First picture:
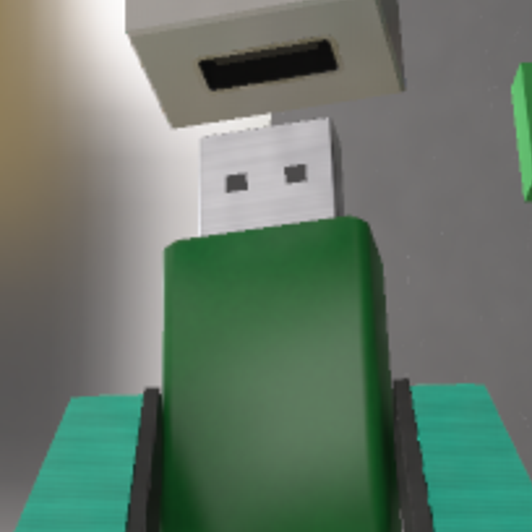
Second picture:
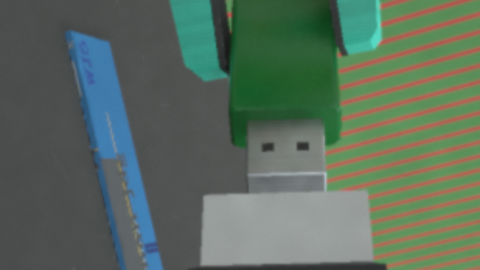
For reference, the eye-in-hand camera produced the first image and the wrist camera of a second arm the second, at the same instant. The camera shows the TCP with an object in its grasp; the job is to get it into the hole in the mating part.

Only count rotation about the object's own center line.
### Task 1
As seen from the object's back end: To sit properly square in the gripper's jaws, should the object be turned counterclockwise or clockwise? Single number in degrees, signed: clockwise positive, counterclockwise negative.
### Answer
11
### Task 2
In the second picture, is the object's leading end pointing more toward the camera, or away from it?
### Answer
Toward
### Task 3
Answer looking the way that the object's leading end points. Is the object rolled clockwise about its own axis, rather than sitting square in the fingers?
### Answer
No
